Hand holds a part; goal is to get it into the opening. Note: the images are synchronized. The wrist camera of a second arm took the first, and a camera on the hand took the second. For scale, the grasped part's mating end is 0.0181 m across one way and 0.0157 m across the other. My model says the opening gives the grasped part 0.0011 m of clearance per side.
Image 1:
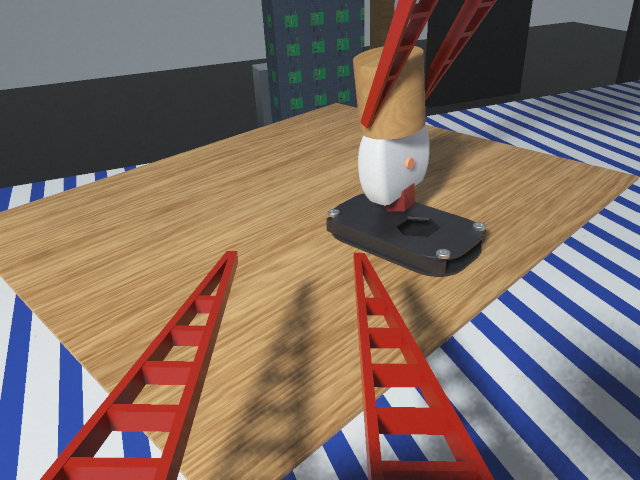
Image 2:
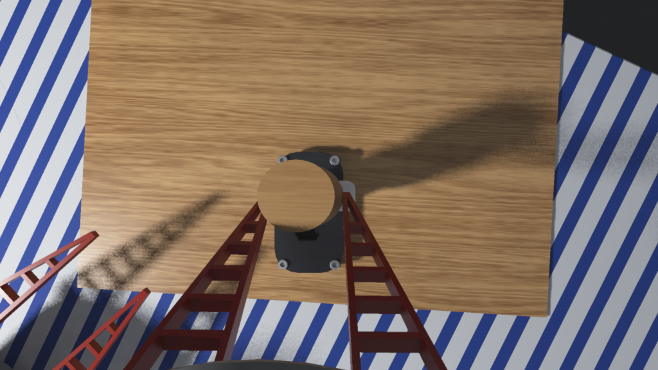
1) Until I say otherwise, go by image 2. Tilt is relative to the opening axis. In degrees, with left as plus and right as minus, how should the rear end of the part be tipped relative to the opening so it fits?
-6°
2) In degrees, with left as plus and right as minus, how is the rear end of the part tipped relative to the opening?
+6°
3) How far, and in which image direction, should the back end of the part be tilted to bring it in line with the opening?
6° to the right
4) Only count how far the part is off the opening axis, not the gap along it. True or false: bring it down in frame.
True
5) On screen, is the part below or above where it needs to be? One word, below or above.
above
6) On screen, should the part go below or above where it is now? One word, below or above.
below
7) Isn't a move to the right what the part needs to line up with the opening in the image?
No
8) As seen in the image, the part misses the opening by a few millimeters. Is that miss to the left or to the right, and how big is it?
To the right, 10.2 mm
